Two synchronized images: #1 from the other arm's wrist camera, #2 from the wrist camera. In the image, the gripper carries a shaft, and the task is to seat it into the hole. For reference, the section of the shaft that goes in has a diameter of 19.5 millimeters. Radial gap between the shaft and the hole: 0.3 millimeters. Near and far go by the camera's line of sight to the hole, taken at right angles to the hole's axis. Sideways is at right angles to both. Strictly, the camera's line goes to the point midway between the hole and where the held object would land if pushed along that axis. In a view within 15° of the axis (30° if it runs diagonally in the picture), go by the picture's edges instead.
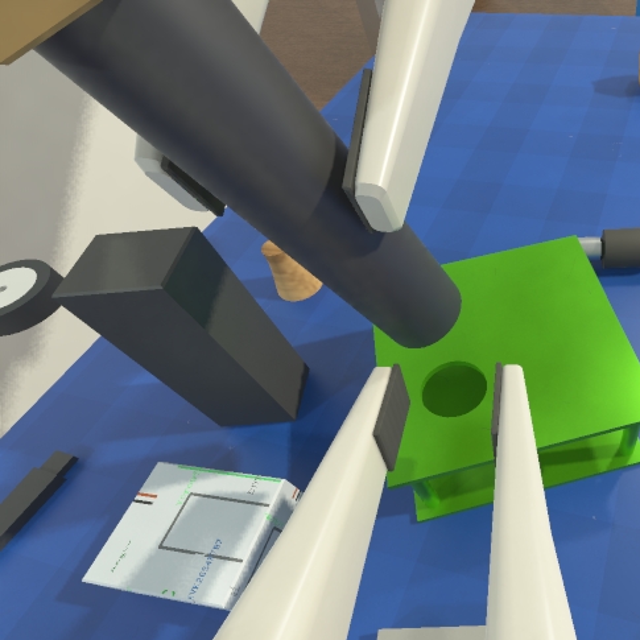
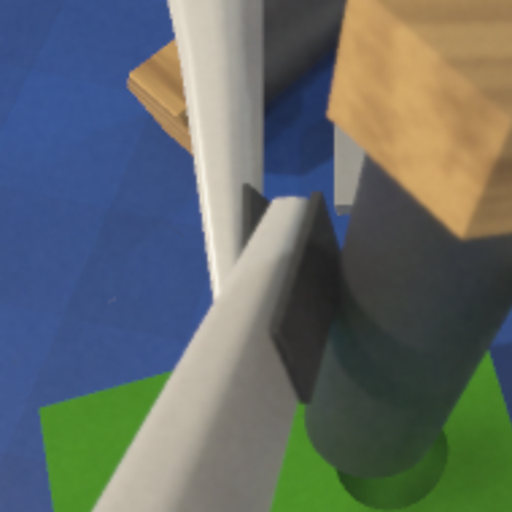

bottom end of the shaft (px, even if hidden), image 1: [427, 314]
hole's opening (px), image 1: [453, 388]
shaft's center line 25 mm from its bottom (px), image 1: [360, 247]
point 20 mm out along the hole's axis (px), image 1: [438, 345]
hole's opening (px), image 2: [391, 452]
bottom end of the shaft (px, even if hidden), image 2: [372, 417]
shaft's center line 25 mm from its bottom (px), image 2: [402, 341]
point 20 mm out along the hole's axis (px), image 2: [380, 433]
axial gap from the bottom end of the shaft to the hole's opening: 31.9 mm
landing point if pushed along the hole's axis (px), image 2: [390, 451]
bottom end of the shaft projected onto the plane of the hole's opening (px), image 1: [453, 388]

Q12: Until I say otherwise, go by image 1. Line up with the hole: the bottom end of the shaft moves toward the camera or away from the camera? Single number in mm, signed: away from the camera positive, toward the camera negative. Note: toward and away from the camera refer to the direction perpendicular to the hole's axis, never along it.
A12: 0.3

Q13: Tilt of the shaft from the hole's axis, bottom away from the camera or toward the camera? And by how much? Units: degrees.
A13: 5° away

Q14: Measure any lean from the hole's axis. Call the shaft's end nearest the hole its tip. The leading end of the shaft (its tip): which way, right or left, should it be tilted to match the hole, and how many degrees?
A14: Left, 17°

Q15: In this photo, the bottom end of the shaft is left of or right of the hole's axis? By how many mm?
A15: 0.0 mm

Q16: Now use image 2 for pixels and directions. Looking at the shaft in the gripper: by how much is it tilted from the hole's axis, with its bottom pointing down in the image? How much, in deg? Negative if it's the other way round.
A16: 12

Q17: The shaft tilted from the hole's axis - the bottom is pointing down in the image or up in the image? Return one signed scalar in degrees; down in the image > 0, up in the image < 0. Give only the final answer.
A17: 12
